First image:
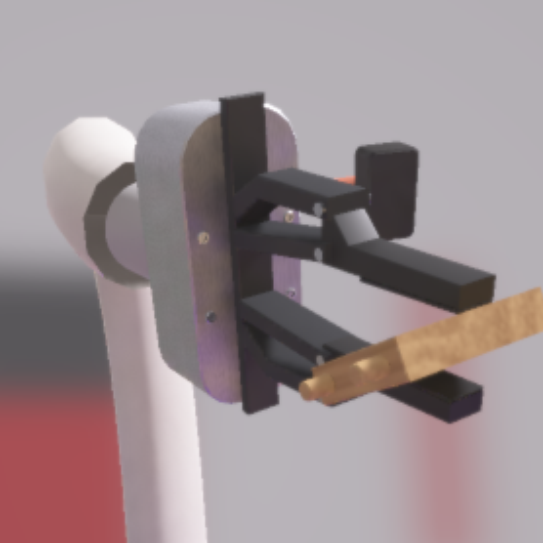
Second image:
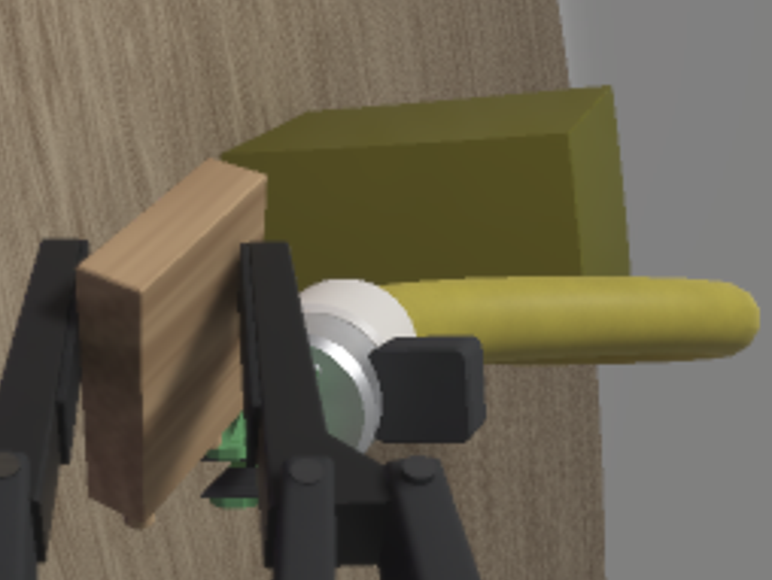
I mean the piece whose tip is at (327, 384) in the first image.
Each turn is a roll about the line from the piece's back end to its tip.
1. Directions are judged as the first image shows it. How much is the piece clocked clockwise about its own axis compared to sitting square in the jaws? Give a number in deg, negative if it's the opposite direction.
-31
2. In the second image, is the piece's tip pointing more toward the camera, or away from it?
away
